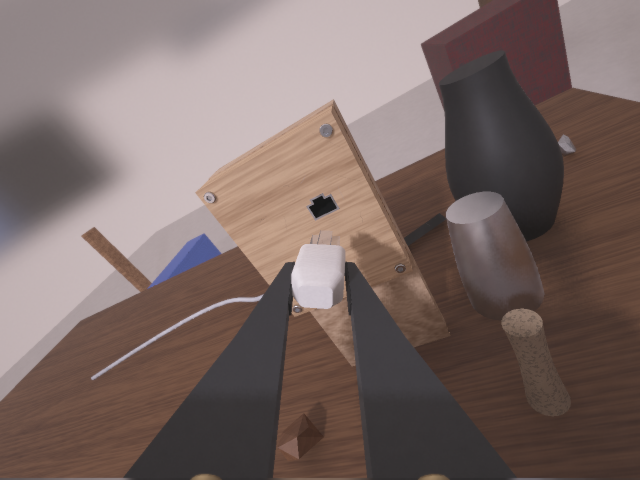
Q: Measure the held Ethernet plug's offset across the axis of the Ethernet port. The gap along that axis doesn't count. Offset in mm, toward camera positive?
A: -1.9 mm
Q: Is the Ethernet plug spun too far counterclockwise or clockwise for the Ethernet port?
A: Clockwise
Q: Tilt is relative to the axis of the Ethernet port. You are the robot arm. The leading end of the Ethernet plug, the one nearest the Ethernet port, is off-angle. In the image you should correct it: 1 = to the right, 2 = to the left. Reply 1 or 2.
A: 2
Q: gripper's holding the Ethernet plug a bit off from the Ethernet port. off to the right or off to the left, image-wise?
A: to the right
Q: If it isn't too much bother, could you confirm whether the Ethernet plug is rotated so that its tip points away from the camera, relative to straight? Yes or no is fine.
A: Yes
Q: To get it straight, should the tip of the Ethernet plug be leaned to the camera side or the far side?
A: Lean it 5° to the camera side.
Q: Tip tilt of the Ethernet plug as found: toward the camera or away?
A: As found, the tip is tilted 5° away from the camera.
